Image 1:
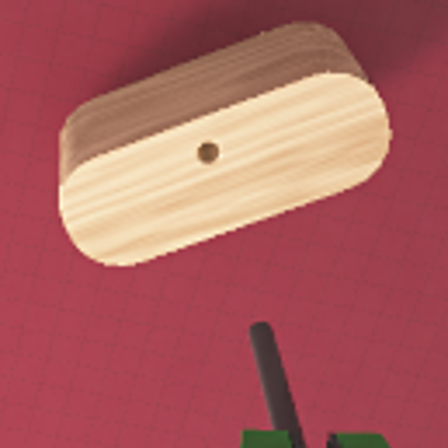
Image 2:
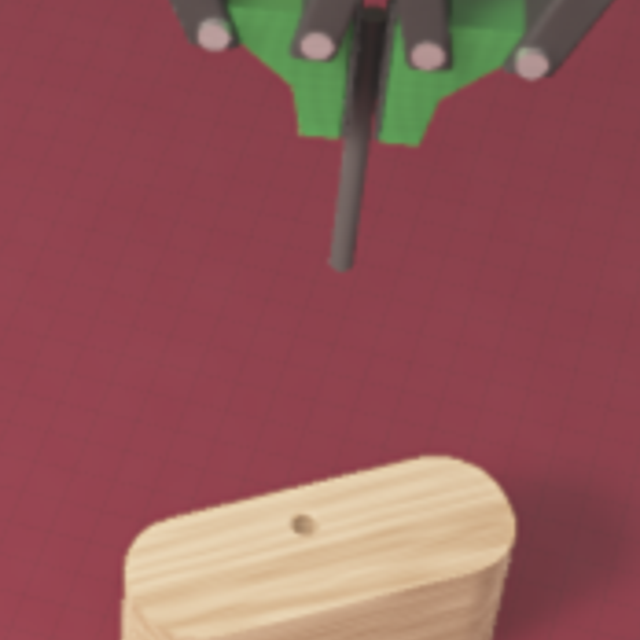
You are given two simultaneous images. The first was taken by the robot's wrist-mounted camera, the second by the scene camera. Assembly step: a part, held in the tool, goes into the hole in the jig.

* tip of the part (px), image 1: [260, 332]
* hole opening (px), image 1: [208, 153]
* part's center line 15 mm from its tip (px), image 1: [276, 390]
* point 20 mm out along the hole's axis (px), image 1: [220, 196]
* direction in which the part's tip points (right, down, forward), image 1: [0.01, -0.43, 0.90]
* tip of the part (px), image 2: [341, 262]
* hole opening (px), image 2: [305, 523]
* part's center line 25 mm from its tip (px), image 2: [356, 149]
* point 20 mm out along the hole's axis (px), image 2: [314, 452]
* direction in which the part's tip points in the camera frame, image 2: [-0.02, 0.60, 0.80]
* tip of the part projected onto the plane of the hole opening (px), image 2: [308, 521]
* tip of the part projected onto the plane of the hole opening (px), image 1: [211, 151]
